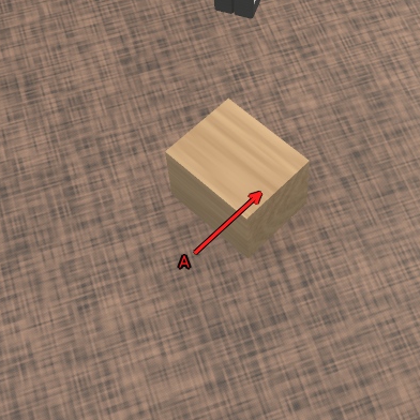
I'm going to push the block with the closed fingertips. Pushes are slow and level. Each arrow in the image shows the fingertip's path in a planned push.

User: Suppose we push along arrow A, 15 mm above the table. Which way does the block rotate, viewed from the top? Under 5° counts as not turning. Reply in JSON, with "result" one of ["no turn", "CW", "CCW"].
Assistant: {"result": "CCW"}
